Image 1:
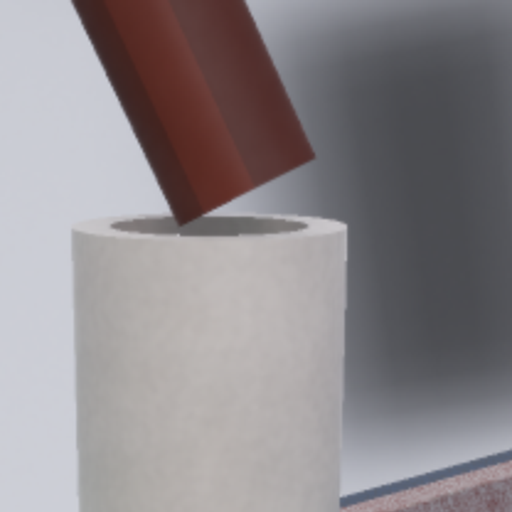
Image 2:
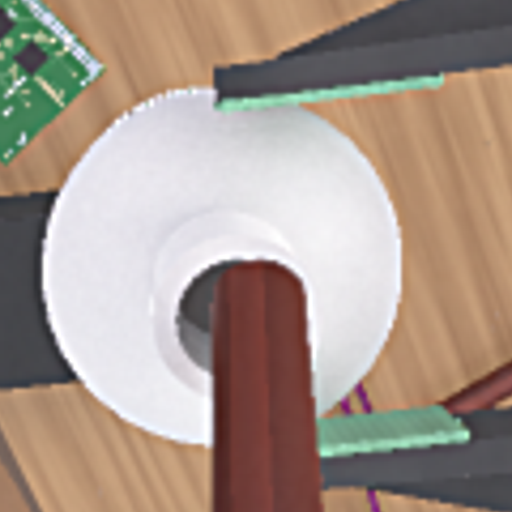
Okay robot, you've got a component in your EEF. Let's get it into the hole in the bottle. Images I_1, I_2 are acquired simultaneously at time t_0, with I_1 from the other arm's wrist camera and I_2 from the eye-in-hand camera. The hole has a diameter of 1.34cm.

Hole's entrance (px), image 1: [209, 225]
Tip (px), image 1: [247, 192]
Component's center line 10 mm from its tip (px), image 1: [179, 47]
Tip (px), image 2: [259, 298]
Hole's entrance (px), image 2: [237, 320]
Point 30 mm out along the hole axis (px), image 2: [254, 371]
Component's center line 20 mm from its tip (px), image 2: [263, 414]
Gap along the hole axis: 2.3 mm
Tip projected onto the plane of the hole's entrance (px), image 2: [257, 295]
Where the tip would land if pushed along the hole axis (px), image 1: [246, 229]

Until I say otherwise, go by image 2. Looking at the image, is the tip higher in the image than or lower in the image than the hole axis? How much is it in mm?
2.8 mm higher

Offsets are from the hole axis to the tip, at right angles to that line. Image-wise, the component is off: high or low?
High

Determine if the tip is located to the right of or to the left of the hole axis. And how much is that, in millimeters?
2.1 mm right

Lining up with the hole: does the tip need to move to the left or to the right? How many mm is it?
2.1 mm left

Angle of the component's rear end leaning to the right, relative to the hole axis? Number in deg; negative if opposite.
-1

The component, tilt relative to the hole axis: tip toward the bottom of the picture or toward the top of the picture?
Up

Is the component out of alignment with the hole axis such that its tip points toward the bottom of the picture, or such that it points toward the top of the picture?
Up
